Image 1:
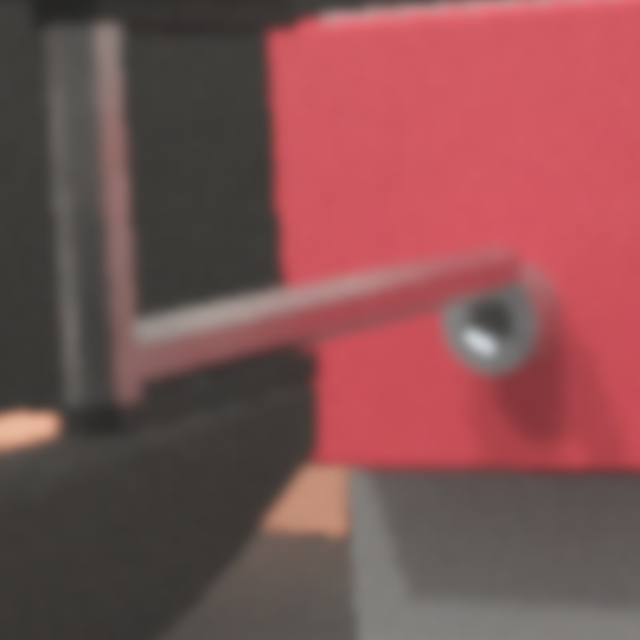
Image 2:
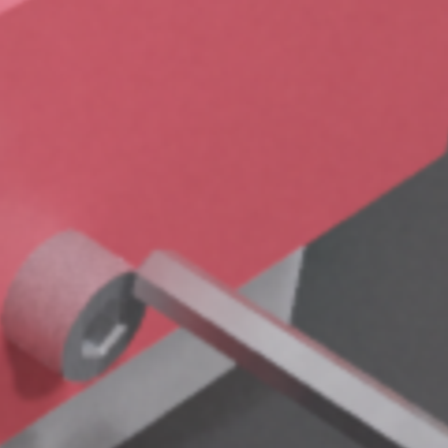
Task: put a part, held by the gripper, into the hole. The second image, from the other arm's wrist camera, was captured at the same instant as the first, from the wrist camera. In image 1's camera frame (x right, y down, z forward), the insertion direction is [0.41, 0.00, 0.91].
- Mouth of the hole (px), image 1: (488, 320)
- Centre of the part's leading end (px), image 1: (503, 267)
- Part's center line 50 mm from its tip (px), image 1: (255, 327)
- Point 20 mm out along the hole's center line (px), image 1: (403, 346)
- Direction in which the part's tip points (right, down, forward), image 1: [0.41, 0.00, 0.91]
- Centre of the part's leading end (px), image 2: (149, 270)
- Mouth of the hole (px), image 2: (106, 327)
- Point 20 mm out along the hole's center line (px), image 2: (283, 446)
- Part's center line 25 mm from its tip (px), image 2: (379, 420)
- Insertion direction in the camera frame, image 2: [-0.67, -0.51, 0.54]
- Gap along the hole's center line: 1.5 mm
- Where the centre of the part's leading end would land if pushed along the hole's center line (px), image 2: (136, 262)
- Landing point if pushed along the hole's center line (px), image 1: (509, 266)
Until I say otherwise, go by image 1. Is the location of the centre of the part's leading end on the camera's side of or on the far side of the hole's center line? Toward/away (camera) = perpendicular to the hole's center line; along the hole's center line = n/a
Camera's side
